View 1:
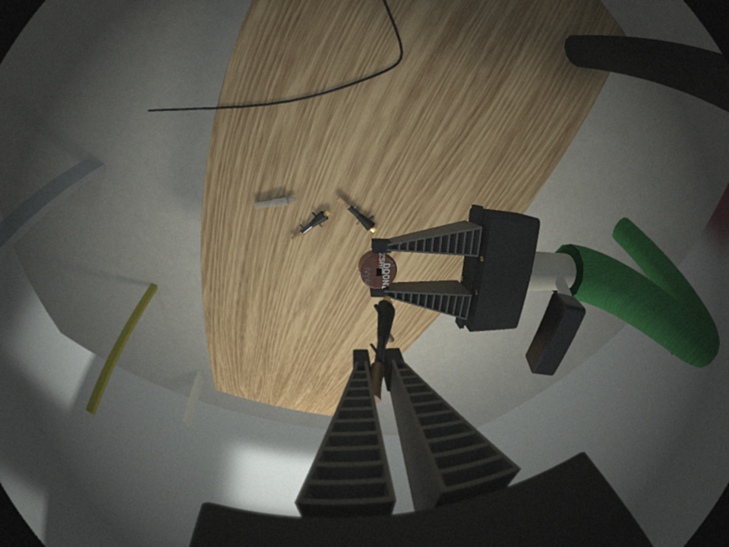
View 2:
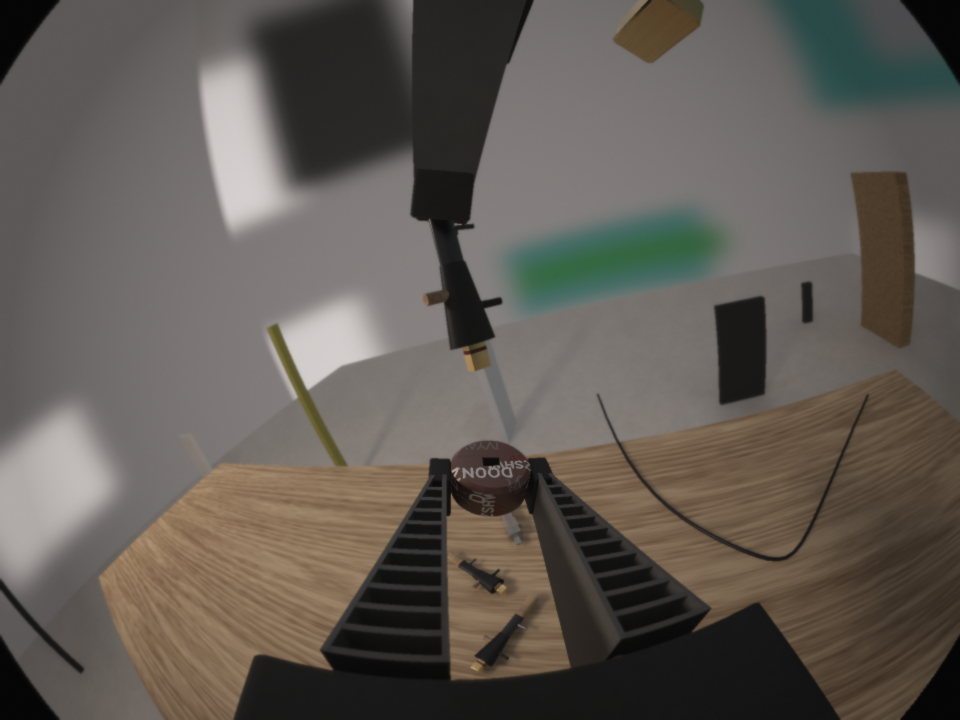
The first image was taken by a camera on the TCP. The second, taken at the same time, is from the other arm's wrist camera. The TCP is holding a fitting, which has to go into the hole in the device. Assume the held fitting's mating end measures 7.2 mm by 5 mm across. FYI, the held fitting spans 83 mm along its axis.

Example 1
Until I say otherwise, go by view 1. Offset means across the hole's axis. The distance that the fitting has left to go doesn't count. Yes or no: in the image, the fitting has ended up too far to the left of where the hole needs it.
Yes
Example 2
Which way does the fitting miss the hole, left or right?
left
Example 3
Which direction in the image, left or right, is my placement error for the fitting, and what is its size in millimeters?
Left, 3 mm
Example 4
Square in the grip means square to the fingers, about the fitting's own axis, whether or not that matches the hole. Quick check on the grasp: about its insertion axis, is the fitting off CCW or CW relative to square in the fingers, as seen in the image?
CCW
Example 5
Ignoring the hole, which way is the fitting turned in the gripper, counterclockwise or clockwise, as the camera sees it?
It's turned counterclockwise in the gripper.
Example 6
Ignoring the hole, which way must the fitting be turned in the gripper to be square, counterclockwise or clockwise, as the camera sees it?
It must be turned clockwise in the gripper.
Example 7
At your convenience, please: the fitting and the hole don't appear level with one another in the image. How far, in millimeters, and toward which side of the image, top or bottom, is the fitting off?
Toward the bottom, 7 mm
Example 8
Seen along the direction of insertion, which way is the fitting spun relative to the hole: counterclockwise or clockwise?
It's spun counterclockwise.
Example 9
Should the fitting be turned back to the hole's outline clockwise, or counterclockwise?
clockwise
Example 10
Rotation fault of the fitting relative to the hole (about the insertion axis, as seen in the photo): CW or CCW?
CCW
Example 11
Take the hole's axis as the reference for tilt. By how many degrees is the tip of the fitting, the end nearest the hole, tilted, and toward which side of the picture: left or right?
18° to the right
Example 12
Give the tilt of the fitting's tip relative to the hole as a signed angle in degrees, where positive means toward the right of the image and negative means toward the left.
+18°
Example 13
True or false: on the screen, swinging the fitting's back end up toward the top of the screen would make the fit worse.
False
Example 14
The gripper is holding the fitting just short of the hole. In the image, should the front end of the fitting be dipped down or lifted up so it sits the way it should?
down
